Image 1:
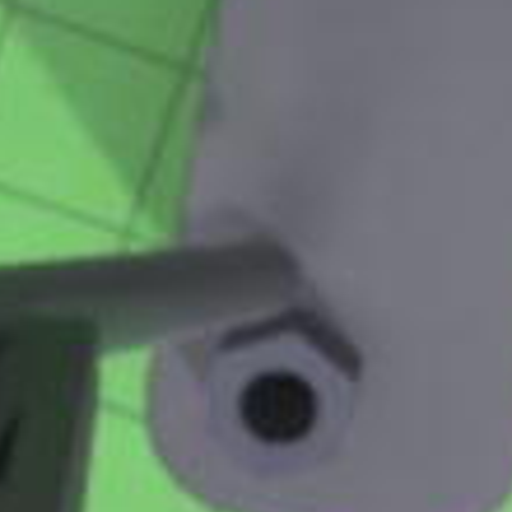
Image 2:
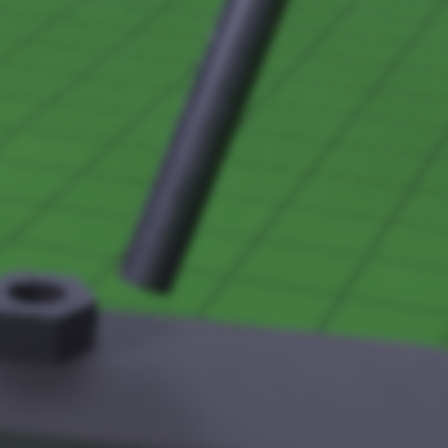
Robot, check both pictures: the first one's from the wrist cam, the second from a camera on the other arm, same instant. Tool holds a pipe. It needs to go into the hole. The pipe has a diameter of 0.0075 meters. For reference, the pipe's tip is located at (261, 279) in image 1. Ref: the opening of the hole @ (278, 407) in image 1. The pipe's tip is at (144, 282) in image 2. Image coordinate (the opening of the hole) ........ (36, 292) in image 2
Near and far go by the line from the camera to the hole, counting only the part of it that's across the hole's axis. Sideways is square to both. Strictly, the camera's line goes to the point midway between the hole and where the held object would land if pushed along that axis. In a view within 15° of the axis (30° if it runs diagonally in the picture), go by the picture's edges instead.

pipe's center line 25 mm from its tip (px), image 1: (198, 289)
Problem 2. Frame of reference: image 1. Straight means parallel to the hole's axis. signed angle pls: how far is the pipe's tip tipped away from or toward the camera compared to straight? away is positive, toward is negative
+15°
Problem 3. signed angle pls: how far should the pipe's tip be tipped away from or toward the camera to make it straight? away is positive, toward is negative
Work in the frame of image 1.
-15°
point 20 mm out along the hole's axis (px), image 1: (247, 497)
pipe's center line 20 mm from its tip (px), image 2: (202, 137)
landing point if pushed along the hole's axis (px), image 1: (263, 274)
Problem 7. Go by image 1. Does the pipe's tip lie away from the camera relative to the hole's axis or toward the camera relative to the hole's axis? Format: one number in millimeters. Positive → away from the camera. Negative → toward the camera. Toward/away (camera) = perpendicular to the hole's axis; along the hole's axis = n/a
-12.2
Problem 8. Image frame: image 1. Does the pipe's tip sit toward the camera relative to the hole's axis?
yes
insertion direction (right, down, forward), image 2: [-0.05, 0.92, 0.38]
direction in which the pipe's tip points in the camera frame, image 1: [0.06, 0.11, 0.99]
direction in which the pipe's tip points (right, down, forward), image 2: [-0.35, 0.89, 0.29]
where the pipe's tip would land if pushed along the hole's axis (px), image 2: (143, 292)
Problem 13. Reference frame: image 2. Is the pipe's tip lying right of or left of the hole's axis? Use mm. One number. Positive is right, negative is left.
13.5
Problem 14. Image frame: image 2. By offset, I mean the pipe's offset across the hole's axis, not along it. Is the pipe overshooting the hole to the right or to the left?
right
